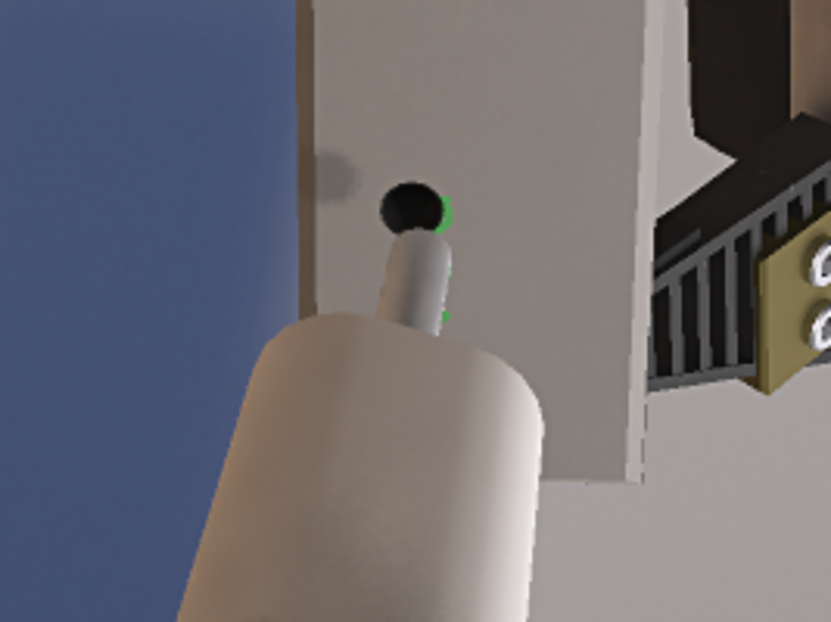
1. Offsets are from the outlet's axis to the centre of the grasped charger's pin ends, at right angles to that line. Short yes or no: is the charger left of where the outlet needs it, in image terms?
Yes
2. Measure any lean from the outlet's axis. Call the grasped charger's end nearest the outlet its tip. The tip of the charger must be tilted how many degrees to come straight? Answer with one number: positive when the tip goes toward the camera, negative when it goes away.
-3°
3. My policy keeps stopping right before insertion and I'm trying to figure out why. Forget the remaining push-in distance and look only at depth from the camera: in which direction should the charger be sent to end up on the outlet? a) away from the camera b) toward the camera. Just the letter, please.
a
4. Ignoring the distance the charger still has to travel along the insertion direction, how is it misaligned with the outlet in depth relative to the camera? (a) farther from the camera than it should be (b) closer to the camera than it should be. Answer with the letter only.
b
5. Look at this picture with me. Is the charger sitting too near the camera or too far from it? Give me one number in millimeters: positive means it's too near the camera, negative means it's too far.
+3 mm
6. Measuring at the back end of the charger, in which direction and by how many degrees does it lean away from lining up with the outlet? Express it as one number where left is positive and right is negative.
+4°
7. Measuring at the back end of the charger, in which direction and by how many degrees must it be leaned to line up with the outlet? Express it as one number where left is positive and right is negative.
-4°
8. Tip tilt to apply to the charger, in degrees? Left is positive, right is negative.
+4°
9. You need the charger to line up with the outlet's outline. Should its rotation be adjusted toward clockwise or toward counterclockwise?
It should be adjusted toward counterclockwise.
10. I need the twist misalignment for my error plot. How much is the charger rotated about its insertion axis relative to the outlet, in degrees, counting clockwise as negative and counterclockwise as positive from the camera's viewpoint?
-15°
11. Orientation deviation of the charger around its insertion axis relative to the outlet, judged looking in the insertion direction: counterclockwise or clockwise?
clockwise
